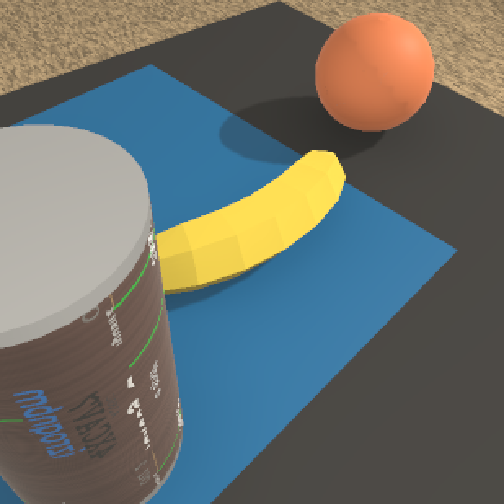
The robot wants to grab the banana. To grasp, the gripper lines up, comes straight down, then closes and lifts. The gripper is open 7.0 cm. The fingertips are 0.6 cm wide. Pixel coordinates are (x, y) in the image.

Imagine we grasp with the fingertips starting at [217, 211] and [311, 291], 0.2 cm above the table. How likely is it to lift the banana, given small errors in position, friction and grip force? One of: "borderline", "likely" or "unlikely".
likely
